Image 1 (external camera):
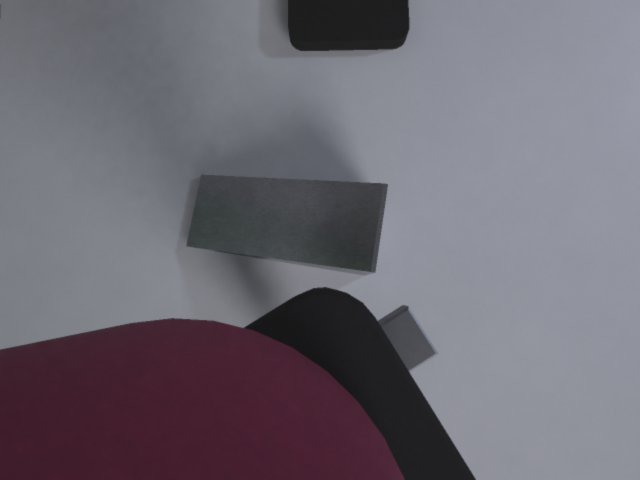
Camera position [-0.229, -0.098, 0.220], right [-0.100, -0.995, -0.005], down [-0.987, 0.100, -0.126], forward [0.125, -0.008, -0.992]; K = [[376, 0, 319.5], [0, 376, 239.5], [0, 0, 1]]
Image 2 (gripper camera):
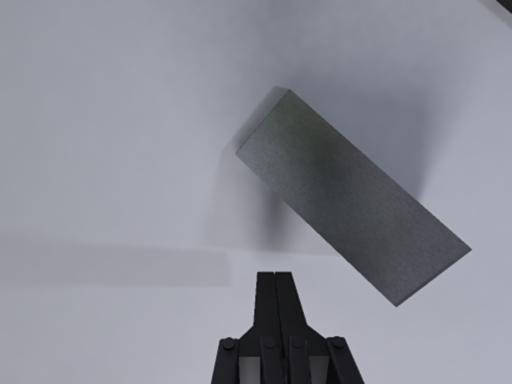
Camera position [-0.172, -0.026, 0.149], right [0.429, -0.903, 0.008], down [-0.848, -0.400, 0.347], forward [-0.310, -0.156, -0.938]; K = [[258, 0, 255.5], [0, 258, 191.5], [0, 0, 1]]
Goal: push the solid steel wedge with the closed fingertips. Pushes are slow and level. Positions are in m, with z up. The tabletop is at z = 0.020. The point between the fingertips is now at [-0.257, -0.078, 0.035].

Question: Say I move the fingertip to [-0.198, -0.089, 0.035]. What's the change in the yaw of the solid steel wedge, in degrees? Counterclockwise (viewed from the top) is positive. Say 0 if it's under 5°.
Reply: -21

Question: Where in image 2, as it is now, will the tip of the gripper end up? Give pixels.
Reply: [349, 208]
